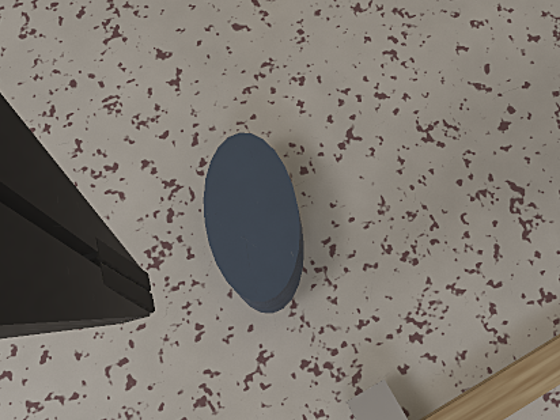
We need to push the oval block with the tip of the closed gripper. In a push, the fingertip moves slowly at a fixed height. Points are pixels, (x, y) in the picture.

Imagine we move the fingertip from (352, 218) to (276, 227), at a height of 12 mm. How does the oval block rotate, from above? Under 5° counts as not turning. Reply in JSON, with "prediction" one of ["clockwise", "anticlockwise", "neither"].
{"prediction": "neither"}
